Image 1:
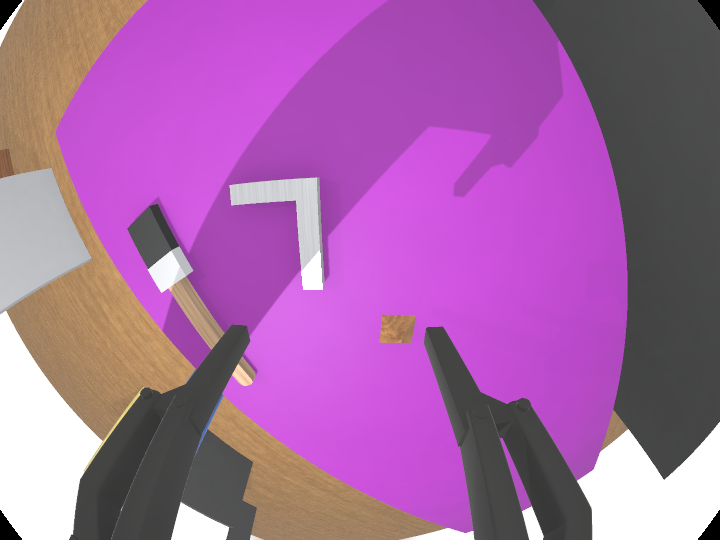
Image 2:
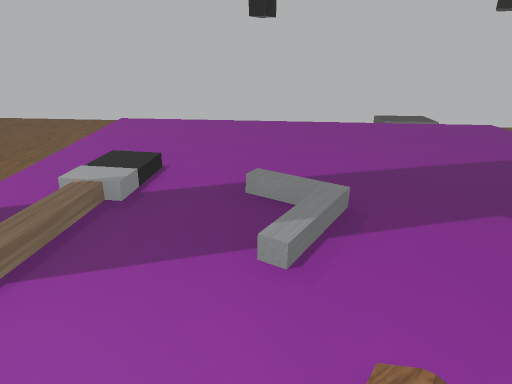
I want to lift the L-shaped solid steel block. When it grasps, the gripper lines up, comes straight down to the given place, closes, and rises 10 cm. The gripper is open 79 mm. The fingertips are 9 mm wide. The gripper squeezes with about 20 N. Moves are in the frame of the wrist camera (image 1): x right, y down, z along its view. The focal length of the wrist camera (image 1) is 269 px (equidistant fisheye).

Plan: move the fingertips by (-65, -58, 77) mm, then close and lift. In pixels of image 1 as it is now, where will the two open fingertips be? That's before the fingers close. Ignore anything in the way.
(214, 233) and (309, 230)

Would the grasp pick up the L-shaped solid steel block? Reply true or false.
false

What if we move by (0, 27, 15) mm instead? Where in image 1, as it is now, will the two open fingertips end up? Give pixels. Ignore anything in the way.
(264, 376) and (415, 379)

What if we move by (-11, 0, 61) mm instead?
(269, 312) and (386, 314)

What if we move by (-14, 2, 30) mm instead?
(247, 324) and (386, 327)

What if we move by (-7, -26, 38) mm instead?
(261, 275) and (397, 275)

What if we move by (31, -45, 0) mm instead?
(313, 232) and (488, 235)

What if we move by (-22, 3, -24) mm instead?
(180, 349) and (379, 362)

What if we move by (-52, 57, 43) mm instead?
(213, 392) and (323, 404)
